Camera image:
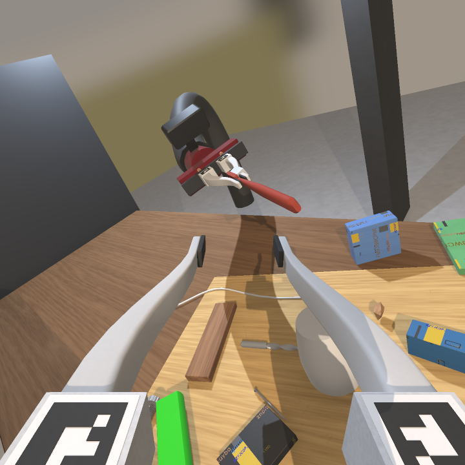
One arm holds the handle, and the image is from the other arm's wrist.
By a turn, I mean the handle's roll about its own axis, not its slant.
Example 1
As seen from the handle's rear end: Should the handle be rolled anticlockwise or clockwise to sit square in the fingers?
Anticlockwise

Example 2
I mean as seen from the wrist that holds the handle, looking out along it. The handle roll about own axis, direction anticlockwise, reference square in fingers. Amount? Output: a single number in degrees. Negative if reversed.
-9

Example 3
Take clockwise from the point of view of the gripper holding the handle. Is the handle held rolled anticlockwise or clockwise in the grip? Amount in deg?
9° clockwise
